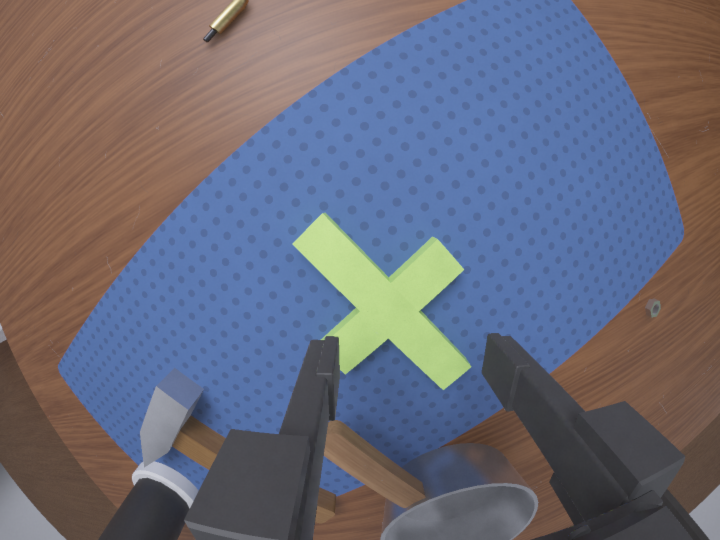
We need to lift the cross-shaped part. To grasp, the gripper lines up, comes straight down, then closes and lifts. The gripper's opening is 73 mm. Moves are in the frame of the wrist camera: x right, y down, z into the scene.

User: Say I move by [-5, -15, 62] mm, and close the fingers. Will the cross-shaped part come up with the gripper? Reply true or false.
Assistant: true

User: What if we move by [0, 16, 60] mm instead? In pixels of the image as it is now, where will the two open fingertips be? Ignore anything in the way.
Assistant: [345, 356] and [451, 354]

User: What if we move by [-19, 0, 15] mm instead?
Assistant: [306, 349] and [441, 348]

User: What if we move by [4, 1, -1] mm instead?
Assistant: [348, 359] and [492, 355]
